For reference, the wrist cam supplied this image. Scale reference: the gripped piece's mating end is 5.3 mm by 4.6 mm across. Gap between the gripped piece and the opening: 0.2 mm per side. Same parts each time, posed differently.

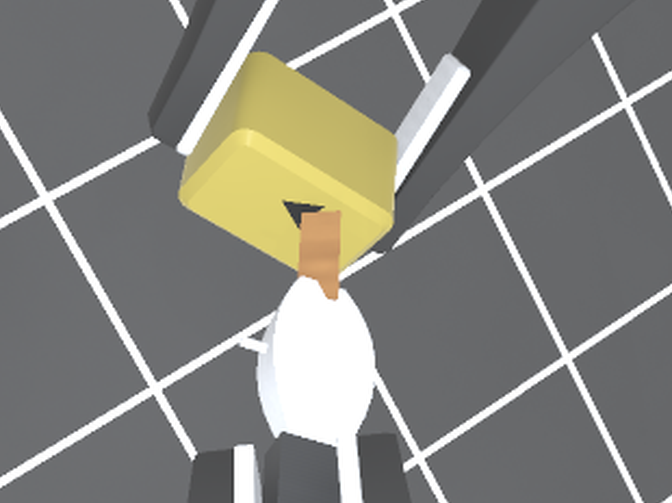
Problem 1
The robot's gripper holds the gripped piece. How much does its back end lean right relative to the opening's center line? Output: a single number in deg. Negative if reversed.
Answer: 3
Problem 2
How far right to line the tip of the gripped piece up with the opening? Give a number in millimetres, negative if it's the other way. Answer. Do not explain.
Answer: -2.9
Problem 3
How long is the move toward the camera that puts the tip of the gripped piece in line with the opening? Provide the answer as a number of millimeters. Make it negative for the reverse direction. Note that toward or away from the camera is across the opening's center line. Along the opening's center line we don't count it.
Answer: -4.5
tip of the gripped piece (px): (322, 219)
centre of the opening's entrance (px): (301, 212)
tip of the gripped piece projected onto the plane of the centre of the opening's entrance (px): (325, 190)
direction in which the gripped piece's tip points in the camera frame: [0.04, -0.79, 0.61]

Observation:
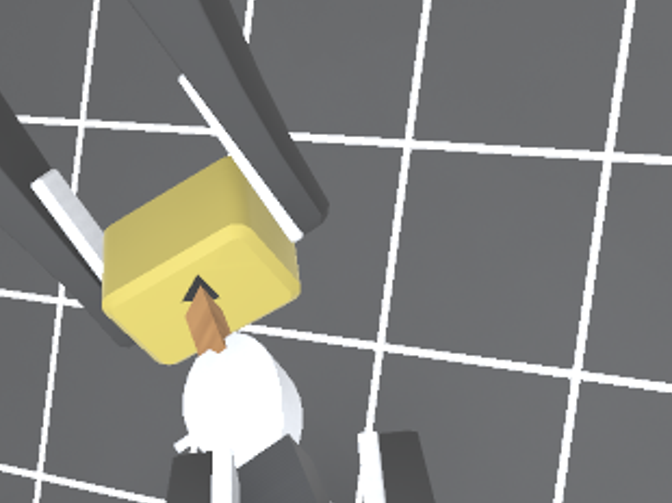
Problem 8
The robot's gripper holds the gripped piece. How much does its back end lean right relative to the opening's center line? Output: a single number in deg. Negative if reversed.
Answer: 9
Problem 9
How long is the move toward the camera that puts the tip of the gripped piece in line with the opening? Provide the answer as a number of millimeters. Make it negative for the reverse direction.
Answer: -8.5
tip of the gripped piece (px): (202, 303)
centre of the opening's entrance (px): (200, 291)
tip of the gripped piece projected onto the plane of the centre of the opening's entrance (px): (199, 246)
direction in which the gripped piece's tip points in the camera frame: [-0.25, -0.56, 0.79]

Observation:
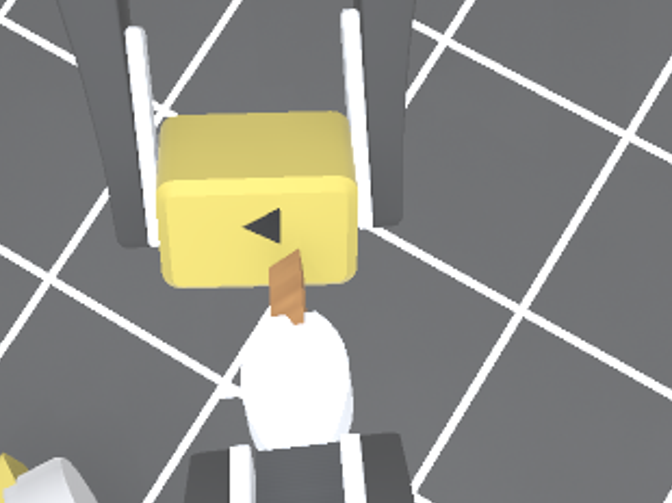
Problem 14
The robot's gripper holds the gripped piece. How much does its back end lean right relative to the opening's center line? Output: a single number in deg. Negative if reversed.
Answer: 0
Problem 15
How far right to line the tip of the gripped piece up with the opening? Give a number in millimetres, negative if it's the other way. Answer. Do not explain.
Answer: -2.9
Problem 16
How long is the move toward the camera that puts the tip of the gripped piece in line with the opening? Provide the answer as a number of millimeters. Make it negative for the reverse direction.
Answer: 6.3
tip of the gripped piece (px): (290, 264)
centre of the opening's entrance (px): (267, 226)
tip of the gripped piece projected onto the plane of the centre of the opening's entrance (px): (290, 263)
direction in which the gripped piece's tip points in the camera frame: [-0.04, -0.67, 0.74]

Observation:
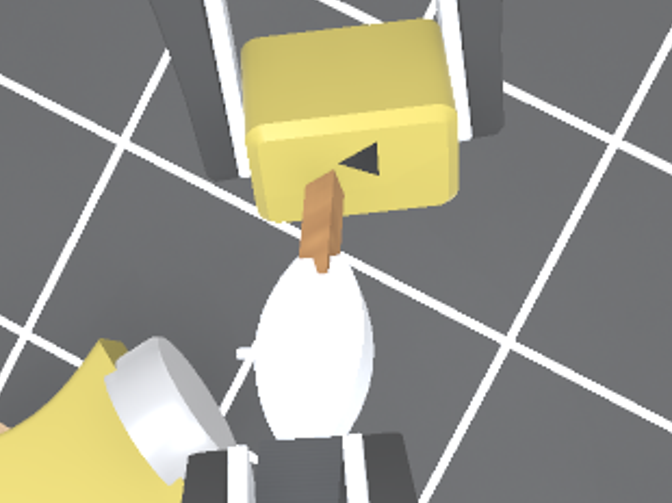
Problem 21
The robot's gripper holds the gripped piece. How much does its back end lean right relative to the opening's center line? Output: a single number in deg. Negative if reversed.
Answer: -8
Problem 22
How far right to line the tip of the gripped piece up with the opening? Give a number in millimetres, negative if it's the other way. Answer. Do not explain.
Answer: 4.9
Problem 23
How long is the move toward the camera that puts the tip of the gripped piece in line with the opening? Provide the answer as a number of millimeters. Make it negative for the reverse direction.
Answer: 2.4
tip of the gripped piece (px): (328, 182)
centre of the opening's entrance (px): (364, 160)
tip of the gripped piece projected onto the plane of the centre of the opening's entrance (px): (327, 178)
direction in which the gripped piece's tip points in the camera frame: [0.07, -0.88, 0.47]

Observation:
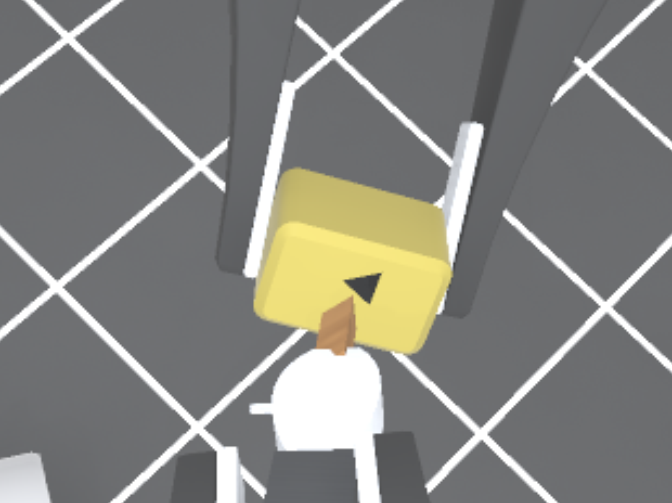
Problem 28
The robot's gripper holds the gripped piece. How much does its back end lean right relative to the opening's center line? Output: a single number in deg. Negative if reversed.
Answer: -4
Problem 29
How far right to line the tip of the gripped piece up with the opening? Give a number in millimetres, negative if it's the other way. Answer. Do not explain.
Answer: 3.0
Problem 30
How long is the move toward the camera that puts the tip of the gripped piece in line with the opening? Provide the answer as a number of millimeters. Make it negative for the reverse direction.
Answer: -3.2
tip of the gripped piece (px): (343, 311)
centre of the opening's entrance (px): (364, 286)
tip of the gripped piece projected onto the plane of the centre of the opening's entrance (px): (343, 268)
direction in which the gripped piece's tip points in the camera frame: [0.10, -0.53, 0.84]

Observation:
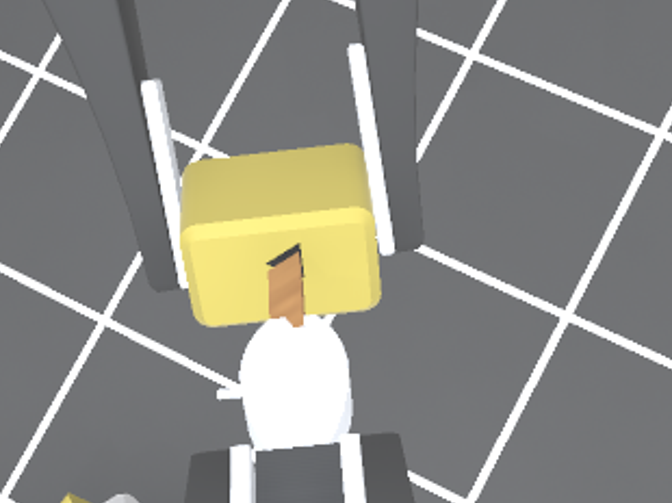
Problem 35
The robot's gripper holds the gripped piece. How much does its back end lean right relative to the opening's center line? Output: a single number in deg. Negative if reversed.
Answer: 0
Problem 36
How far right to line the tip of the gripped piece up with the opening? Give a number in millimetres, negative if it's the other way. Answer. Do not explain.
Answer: 0.0
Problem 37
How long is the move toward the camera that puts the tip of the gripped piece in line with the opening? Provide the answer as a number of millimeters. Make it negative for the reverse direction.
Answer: 0.0
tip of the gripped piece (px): (290, 267)
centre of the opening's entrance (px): (289, 261)
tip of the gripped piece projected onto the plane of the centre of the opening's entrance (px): (289, 261)
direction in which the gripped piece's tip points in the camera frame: [-0.04, -0.66, 0.75]
